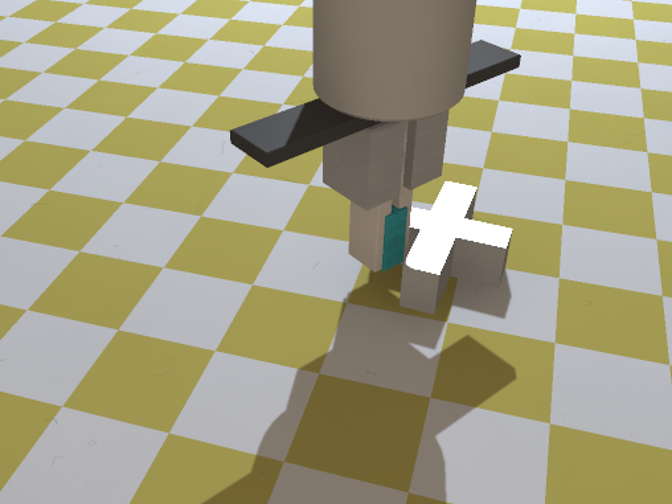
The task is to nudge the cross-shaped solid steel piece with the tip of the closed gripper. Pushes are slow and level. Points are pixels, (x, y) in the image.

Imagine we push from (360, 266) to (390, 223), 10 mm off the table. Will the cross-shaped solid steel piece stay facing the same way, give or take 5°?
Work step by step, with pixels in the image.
In the image, it goes mostly up.
The center of mass is at (440, 243).
The push's line passes left of the center of mass.
Pushing up, left of the center of mass, turns it clockwise.
Answer: No
